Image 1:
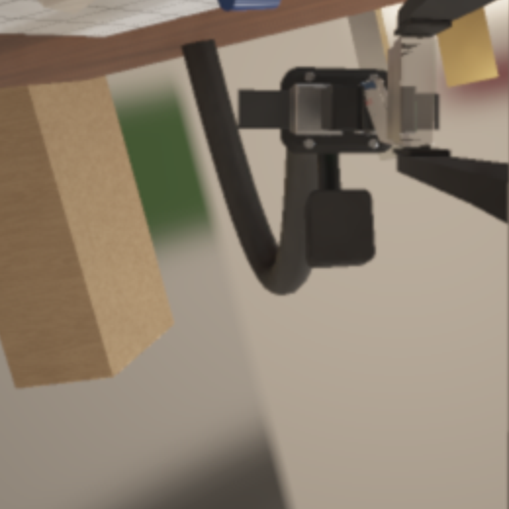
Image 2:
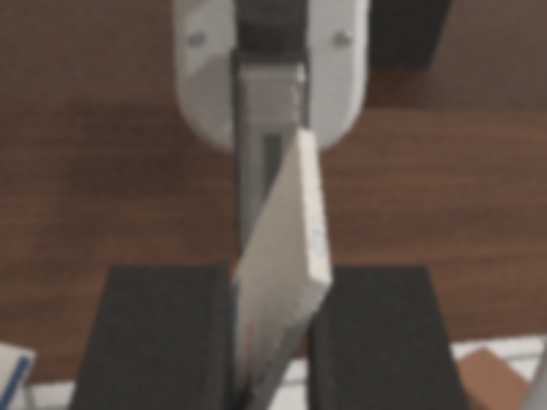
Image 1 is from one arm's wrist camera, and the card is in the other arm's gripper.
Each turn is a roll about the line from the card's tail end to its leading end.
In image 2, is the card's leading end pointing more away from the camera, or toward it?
Away
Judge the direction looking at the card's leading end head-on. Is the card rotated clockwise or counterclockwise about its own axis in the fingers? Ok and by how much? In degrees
Counterclockwise, 20.9°
